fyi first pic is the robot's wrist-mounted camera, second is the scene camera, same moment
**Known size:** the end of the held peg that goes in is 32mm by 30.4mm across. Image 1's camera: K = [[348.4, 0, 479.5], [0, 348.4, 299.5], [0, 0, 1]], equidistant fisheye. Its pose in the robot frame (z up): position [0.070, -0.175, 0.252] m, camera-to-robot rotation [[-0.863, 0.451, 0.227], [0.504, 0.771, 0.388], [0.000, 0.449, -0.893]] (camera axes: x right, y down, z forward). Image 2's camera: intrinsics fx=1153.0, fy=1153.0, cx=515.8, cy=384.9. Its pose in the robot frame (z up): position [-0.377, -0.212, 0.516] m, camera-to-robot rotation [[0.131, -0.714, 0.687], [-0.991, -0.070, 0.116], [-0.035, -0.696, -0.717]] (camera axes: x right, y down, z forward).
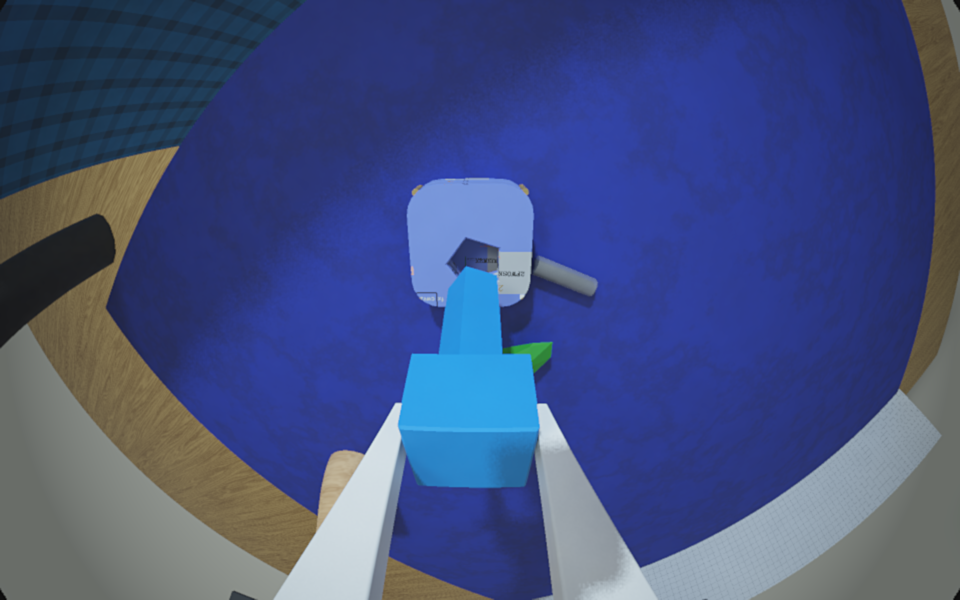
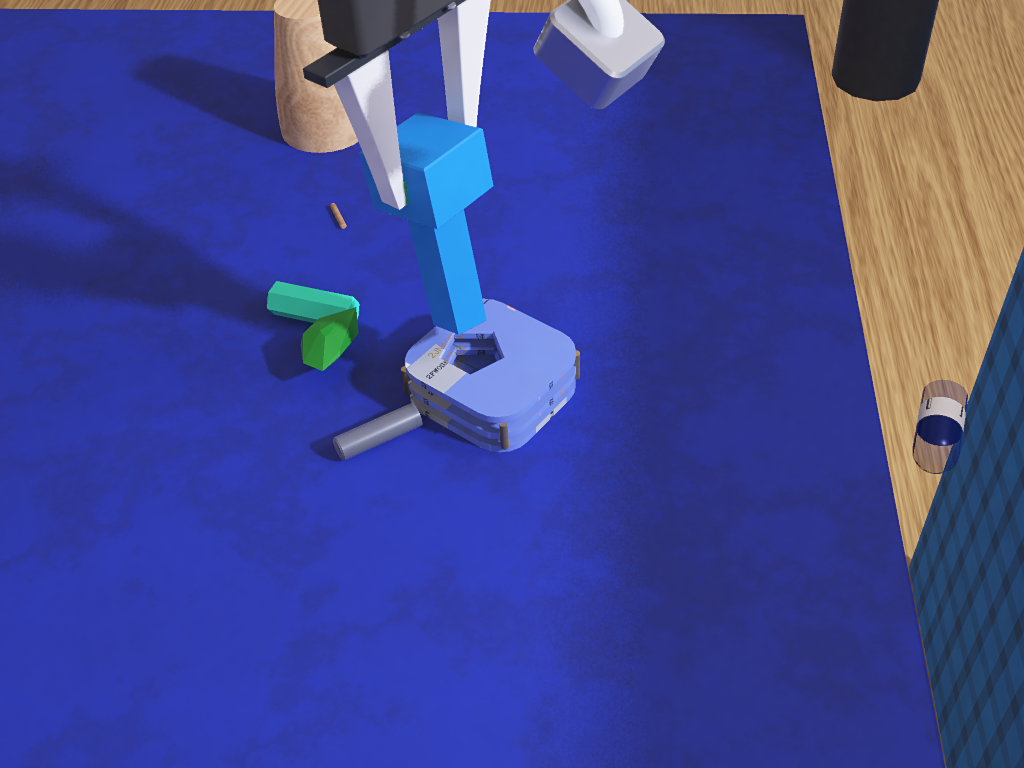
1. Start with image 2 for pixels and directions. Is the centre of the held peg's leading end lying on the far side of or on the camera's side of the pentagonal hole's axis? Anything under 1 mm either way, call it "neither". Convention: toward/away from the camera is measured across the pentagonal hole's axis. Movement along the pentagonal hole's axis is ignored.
Far side
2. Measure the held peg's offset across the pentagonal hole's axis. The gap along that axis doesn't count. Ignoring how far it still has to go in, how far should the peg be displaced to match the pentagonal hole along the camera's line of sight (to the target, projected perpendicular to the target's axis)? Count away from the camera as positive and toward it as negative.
-4.7 mm
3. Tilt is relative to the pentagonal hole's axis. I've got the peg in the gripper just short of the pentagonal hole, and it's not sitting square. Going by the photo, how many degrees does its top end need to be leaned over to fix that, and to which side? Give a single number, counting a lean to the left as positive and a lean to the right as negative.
-6°
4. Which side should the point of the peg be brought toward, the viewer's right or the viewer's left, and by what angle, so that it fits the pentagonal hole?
The viewer's left, 6°
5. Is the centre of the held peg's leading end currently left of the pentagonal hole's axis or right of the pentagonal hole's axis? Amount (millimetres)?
4.9 mm left
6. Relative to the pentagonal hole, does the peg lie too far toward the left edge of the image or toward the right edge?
It lies too far toward the left edge.
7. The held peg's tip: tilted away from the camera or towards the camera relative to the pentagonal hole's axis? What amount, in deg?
6° towards
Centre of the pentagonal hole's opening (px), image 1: (475, 264)
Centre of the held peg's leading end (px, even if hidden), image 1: (474, 287)
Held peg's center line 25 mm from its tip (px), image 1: (474, 311)
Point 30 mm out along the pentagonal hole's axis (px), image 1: (474, 282)
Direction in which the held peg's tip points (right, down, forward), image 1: [0.01, -0.58, 0.82]
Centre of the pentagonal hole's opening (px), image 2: (472, 350)
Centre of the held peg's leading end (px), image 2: (461, 318)
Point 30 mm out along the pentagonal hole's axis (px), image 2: (469, 313)
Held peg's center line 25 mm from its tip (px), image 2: (453, 284)
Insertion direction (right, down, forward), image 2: [0.04, 0.70, 0.72]
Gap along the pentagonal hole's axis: 22.1 mm
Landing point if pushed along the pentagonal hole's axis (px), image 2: (463, 345)
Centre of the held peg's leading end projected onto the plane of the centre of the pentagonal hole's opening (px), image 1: (475, 274)
